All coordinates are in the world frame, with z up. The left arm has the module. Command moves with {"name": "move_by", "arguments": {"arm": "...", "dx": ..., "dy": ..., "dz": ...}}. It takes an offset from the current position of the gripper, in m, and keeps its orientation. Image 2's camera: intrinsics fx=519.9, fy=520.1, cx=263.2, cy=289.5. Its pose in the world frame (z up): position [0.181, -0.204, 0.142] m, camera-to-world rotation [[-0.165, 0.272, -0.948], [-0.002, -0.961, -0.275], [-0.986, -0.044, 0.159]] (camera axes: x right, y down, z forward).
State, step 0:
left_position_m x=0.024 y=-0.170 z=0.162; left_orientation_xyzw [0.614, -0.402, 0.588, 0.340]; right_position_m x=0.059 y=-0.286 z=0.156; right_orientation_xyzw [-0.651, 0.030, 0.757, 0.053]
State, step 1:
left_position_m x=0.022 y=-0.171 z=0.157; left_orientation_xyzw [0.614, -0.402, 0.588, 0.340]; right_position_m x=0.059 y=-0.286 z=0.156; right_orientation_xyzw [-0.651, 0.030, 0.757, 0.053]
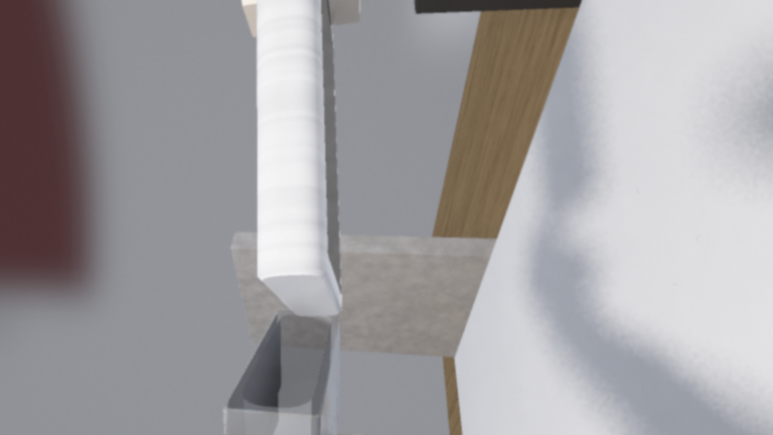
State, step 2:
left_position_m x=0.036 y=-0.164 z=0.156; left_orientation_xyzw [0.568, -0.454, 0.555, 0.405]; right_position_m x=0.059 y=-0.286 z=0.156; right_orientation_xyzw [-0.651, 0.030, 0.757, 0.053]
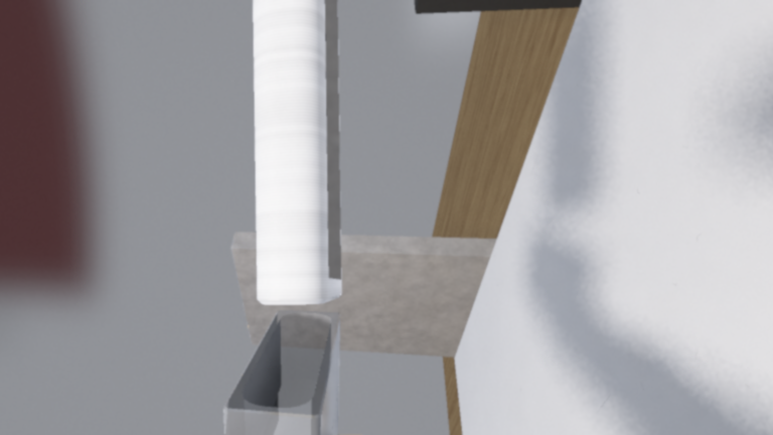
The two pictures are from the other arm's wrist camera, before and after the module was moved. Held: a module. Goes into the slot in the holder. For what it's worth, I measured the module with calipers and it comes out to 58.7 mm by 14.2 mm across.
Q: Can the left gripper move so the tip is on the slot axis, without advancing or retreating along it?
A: {"name": "move_by", "arguments": {"arm": "left", "dx": 0.000, "dy": 0.000, "dz": 0.003}}
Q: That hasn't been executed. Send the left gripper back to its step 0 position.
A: {"name": "move_by", "arguments": {"arm": "left", "dx": -0.012, "dy": -0.006, "dz": 0.006}}
